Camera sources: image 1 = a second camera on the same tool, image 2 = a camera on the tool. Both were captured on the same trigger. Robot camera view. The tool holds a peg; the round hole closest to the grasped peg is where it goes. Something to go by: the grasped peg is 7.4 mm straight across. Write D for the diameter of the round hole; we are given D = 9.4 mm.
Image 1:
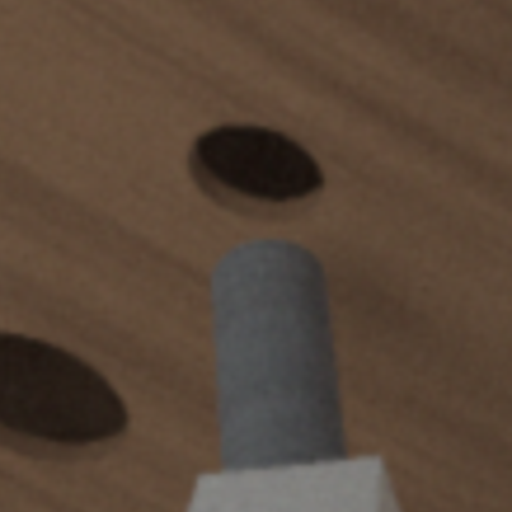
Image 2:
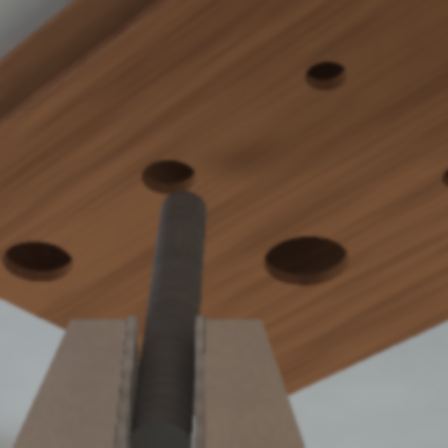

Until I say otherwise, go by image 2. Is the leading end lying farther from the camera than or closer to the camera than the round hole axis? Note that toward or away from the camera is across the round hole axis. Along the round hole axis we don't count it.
Closer
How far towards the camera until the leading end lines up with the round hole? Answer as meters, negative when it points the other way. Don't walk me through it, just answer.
-0.002
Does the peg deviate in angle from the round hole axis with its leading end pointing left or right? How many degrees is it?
3° right
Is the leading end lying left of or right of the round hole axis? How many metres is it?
0.003 m right
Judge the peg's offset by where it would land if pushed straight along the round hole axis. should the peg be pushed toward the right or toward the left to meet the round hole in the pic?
toward the left
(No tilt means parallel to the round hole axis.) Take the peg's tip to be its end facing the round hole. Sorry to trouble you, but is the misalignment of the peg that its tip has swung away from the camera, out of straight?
Yes
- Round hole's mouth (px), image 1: (255, 173)
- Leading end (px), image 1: (268, 281)
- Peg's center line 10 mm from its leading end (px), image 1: (277, 386)
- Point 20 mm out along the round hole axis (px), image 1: (180, 397)
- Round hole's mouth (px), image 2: (169, 177)
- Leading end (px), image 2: (183, 210)
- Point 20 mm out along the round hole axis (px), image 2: (163, 294)
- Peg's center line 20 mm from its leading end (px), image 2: (173, 309)
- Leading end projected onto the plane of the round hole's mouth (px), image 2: (184, 170)
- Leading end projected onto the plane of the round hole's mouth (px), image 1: (293, 202)
